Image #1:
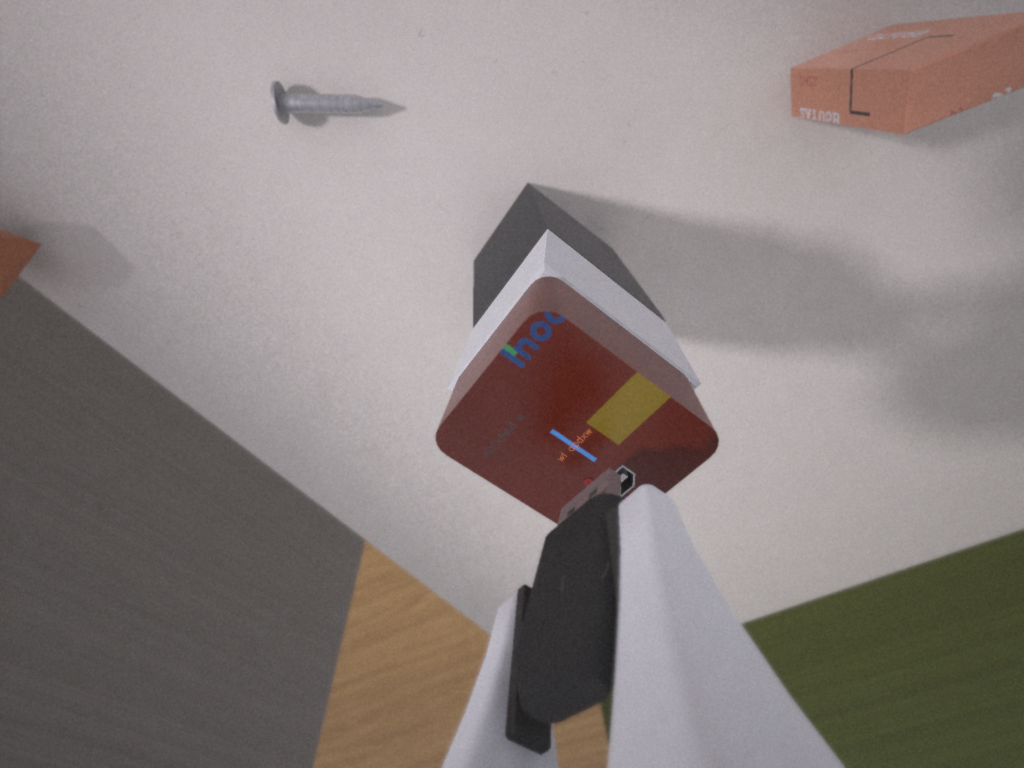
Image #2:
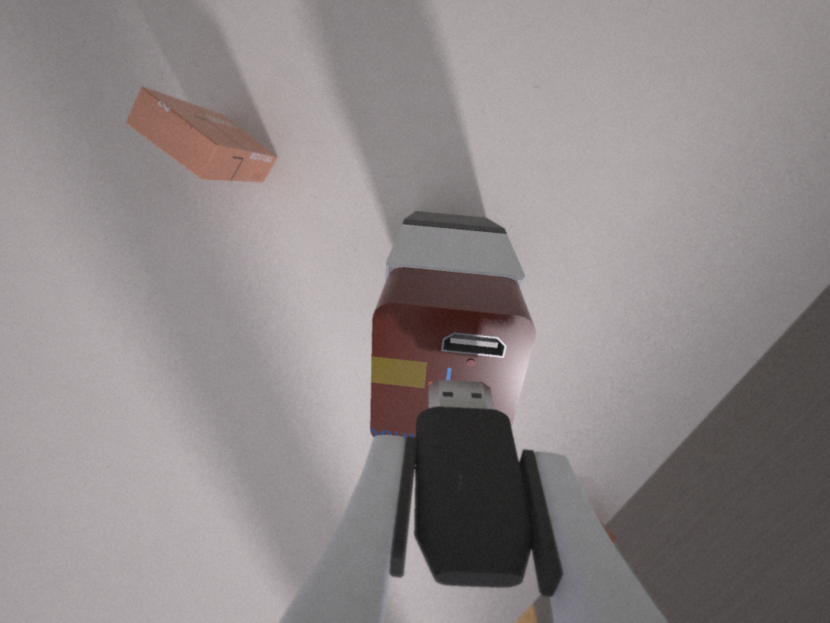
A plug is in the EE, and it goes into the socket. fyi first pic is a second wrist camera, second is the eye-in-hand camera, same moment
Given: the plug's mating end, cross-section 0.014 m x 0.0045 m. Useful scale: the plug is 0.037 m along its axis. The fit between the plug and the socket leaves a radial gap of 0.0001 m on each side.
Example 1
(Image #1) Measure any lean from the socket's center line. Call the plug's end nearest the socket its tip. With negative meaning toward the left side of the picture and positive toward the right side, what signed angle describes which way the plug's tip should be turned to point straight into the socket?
-9°

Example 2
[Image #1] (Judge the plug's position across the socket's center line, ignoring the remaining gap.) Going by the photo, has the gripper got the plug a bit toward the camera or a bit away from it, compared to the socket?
A bit toward the camera, 7 mm.

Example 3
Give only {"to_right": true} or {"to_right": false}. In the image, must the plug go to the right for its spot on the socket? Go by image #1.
{"to_right": true}

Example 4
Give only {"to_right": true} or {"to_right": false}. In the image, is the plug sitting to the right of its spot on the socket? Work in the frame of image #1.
{"to_right": false}

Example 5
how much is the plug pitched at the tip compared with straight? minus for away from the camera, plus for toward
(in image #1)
-3°
